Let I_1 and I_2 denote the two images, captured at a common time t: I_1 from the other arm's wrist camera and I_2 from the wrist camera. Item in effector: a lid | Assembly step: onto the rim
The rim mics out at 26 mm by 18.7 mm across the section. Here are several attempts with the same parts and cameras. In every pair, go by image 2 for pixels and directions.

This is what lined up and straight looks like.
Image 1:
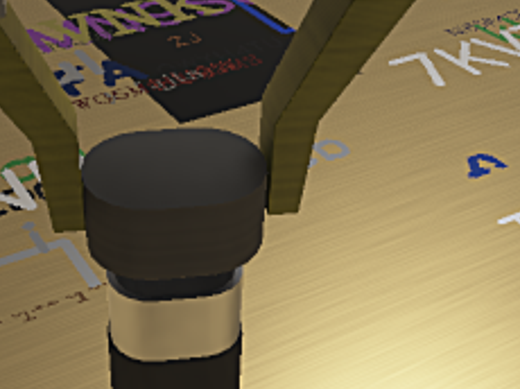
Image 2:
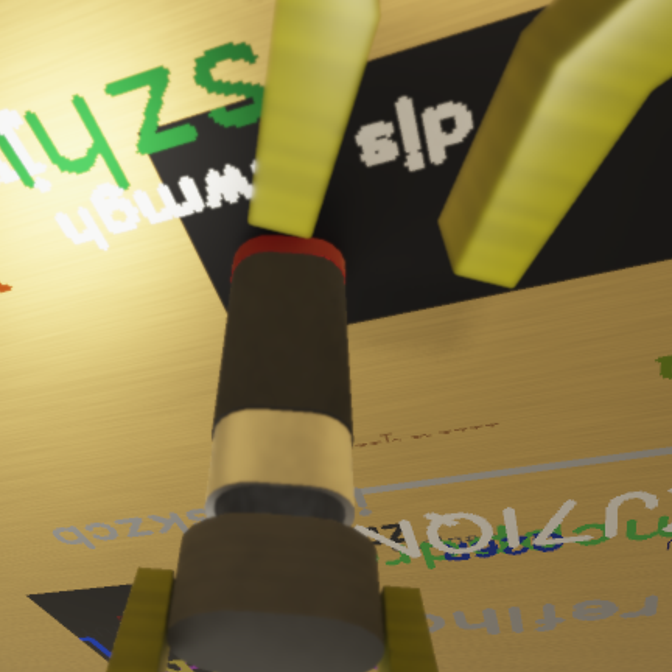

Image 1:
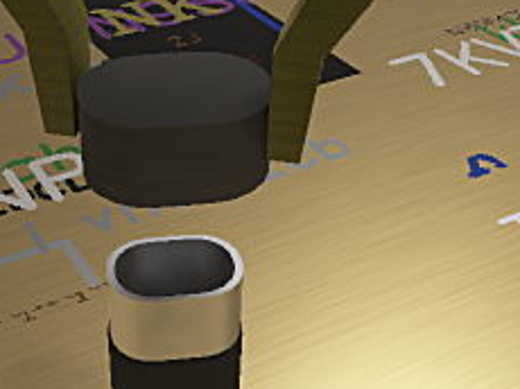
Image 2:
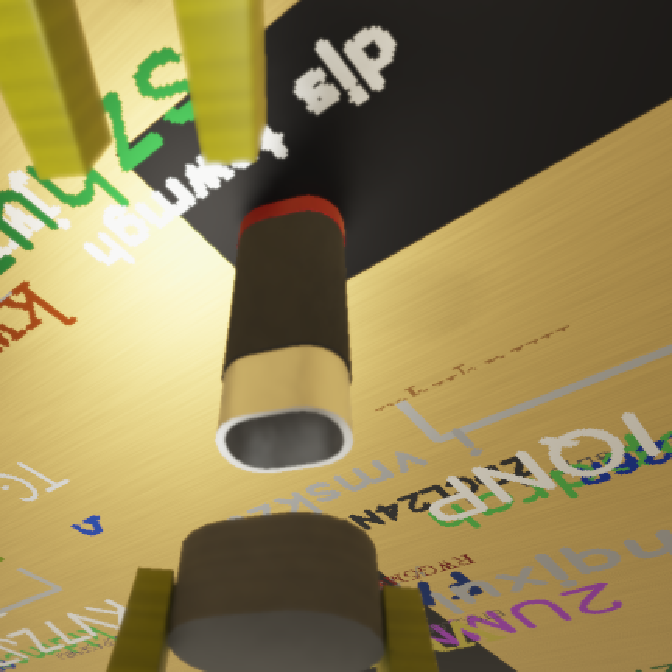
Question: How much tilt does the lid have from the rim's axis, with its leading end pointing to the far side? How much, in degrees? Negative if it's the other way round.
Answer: 0
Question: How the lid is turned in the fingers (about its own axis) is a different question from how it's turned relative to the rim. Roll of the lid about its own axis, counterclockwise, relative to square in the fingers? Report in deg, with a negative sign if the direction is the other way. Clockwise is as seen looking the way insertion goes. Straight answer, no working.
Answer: 21
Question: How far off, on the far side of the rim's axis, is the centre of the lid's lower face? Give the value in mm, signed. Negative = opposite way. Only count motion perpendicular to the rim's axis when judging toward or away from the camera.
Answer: 0.2
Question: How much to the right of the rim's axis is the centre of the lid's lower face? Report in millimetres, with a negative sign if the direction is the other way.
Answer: -0.3
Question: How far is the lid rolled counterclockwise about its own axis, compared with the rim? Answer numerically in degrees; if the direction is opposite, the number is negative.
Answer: 0
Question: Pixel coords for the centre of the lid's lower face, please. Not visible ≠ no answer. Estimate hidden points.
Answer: (278, 554)
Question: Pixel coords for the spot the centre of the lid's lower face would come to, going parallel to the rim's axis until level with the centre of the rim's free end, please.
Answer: (282, 442)

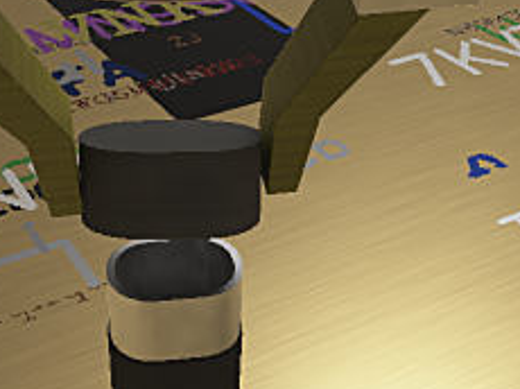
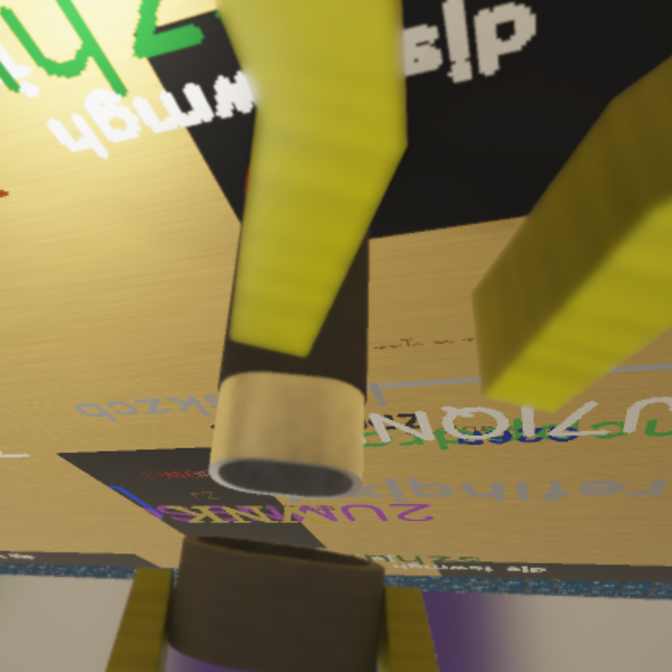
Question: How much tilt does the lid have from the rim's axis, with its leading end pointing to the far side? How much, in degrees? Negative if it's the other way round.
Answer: -18
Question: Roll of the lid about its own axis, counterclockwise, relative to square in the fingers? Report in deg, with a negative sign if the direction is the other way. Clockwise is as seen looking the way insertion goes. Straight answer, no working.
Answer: -7
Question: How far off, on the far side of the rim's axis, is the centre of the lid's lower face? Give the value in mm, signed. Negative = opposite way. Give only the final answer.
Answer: 0.0
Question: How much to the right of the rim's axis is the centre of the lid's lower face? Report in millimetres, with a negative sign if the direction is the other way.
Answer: 0.6
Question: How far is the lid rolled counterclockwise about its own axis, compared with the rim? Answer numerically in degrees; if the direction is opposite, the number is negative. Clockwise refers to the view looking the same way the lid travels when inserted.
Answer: -8
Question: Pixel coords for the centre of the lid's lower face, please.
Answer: (283, 550)
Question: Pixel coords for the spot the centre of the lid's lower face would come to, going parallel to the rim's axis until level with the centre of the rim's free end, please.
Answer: (288, 480)

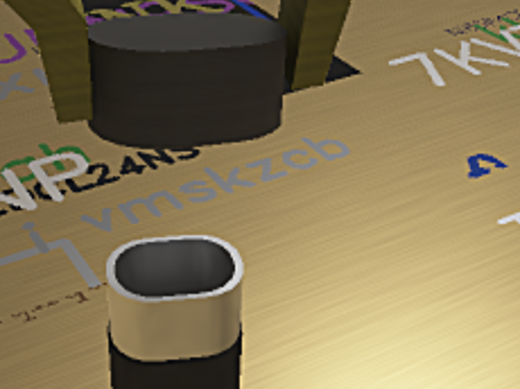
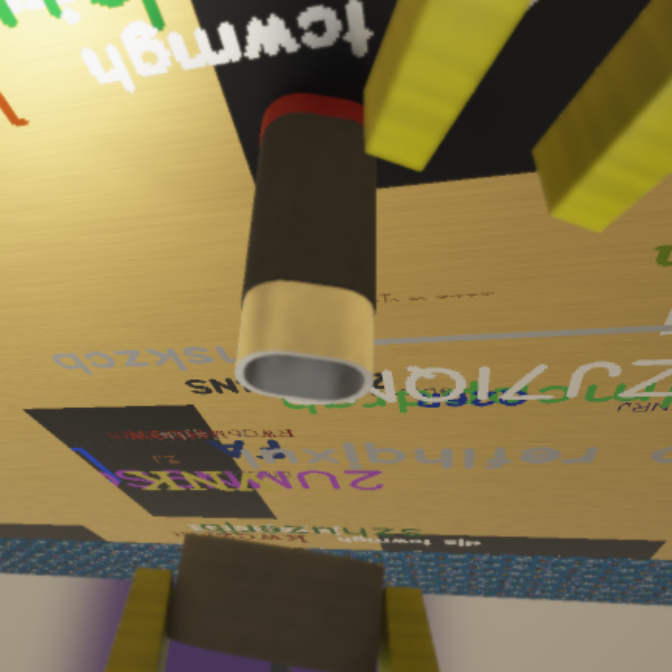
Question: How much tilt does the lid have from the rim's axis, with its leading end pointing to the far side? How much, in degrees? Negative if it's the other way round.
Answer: -11
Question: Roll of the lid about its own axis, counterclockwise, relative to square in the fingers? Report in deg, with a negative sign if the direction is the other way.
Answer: 7
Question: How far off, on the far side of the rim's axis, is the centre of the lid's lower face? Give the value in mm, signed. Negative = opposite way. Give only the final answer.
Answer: -1.5
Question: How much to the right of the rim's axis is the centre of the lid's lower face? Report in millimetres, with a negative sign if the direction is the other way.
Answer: -1.5
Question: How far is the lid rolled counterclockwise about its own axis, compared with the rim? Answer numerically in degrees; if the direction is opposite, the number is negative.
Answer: 13
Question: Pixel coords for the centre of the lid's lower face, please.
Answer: (283, 550)
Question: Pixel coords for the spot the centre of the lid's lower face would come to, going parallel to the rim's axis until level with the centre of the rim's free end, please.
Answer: (295, 374)
